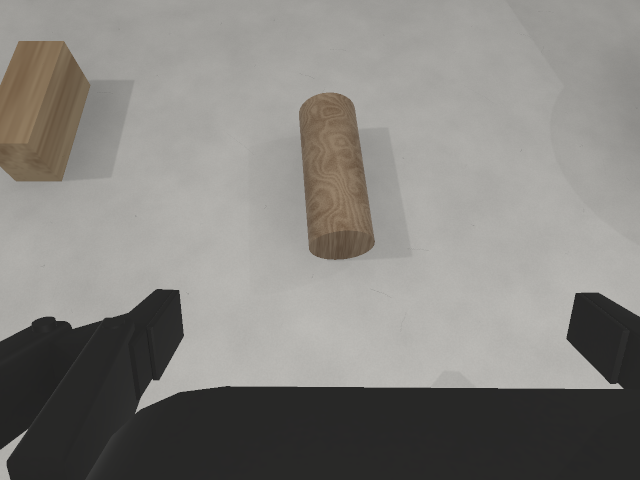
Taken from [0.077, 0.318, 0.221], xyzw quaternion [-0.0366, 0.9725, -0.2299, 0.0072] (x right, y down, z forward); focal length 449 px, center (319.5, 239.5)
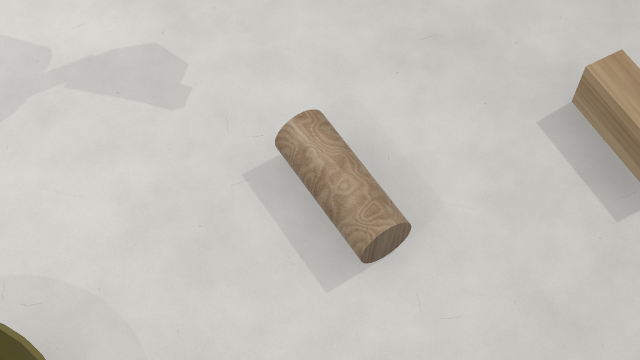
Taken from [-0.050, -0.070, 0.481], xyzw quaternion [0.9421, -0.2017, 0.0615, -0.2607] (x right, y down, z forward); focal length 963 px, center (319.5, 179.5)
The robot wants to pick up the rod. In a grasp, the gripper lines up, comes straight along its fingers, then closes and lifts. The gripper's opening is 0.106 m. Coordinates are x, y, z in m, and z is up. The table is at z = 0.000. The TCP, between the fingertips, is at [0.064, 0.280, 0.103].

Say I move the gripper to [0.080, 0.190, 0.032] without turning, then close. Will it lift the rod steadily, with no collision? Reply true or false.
false
